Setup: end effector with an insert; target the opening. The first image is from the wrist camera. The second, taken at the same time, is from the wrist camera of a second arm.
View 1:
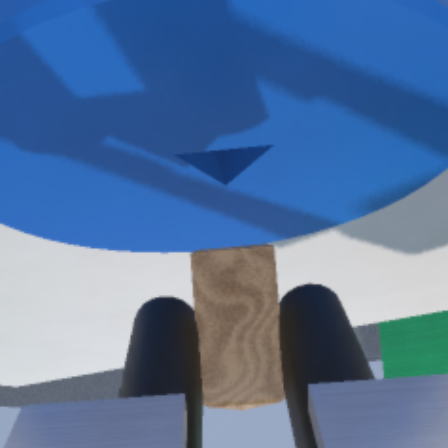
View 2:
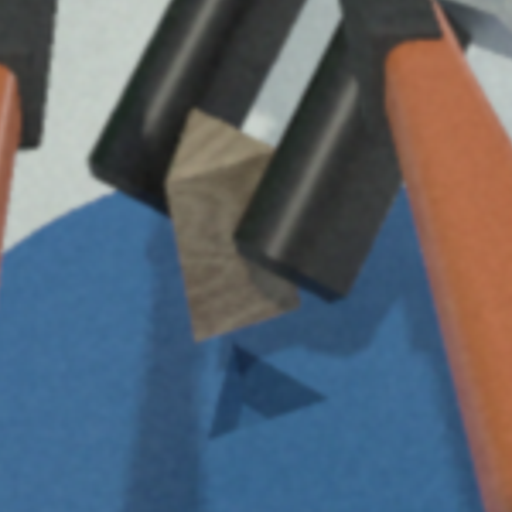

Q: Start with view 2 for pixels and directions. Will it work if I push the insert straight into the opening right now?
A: Not yet. Shift the insert 0.7 mm away from the viewer. Then guide it straight in.
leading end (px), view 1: (232, 253)
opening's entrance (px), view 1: (224, 162)
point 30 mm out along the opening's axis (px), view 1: (236, 315)
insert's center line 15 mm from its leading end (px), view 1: (237, 330)
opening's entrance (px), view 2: (256, 392)
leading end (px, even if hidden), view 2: (238, 307)
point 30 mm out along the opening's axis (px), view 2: (231, 237)
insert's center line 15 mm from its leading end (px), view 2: (225, 226)
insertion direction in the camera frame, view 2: [0.14, 0.85, 0.50]
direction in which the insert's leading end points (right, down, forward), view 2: [0.14, 0.85, 0.50]
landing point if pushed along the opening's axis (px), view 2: (253, 397)
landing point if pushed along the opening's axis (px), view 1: (225, 164)
